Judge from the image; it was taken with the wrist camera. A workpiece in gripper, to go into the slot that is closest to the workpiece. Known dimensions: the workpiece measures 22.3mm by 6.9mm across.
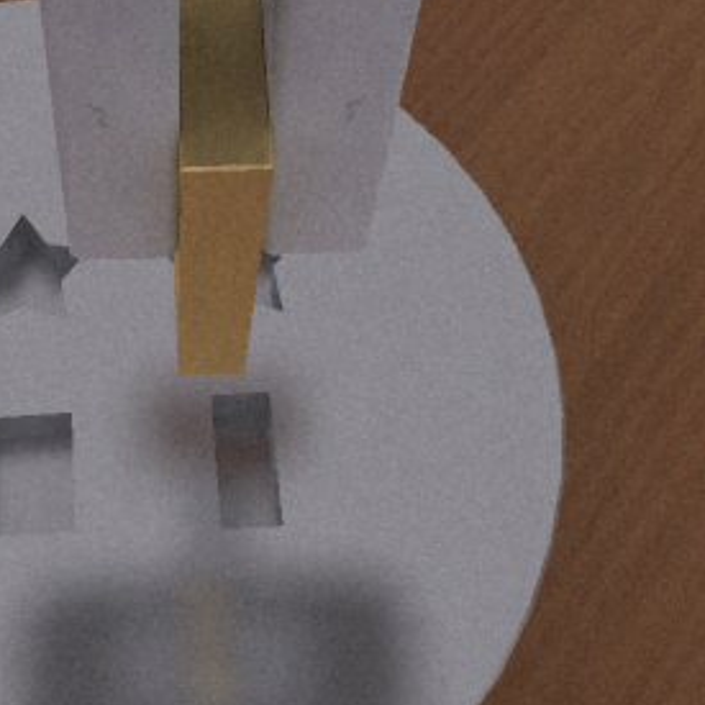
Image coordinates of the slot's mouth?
[246, 459]
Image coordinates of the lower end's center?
[206, 283]
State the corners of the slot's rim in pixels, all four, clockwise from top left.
[210, 395], [269, 391], [283, 526], [221, 530]
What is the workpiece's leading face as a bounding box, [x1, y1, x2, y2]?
[171, 195, 244, 376]
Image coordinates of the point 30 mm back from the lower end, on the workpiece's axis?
[220, 55]
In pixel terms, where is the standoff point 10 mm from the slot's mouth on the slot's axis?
[248, 431]
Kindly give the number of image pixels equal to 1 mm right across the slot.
5.8
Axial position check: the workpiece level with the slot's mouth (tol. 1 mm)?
No
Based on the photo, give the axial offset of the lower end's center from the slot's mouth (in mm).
64.8 mm
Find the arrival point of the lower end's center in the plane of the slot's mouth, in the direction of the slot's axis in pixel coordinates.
[206, 519]
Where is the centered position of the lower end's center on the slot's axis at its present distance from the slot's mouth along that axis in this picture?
[269, 195]
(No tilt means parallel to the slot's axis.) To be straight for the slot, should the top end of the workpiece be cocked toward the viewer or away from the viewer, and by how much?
Away from the viewer, 2°
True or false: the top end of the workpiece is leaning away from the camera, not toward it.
False
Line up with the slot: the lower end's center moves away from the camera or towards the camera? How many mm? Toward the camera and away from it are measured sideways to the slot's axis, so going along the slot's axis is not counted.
Away, 11.7 mm
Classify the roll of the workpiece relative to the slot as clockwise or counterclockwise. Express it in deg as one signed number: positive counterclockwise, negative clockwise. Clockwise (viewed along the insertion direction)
-2
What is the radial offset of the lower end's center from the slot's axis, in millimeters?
13.3 mm
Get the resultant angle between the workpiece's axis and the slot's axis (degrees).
3°
